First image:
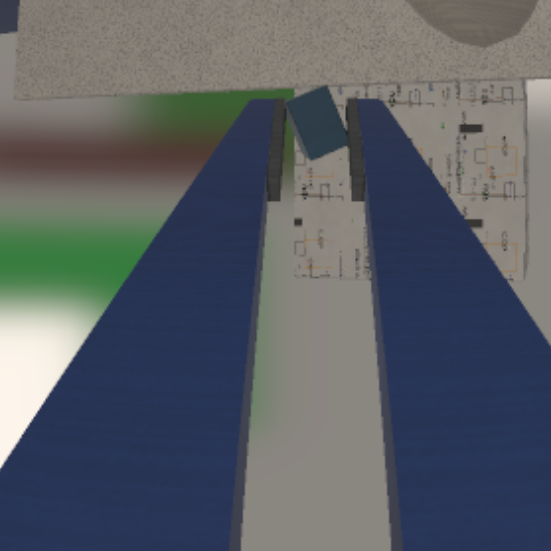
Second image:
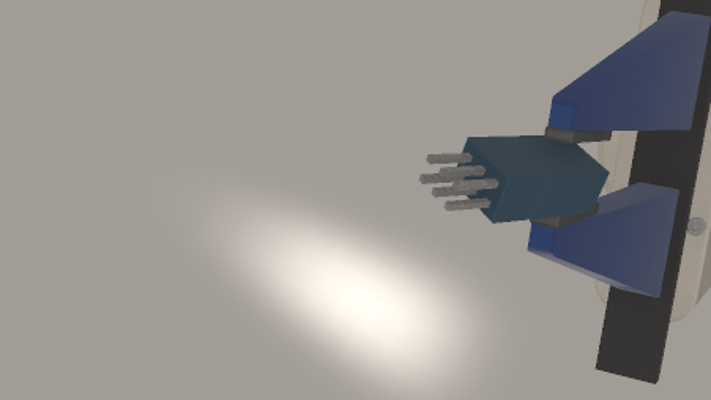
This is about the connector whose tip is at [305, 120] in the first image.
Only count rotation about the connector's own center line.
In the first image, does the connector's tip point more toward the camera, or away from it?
Away
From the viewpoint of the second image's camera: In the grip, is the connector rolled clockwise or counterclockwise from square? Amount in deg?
Clockwise, 23 degrees
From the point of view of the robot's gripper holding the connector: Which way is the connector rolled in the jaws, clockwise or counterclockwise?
Counterclockwise
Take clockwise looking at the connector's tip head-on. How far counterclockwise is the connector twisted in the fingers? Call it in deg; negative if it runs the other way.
-23
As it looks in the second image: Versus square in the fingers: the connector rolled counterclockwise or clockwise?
Clockwise
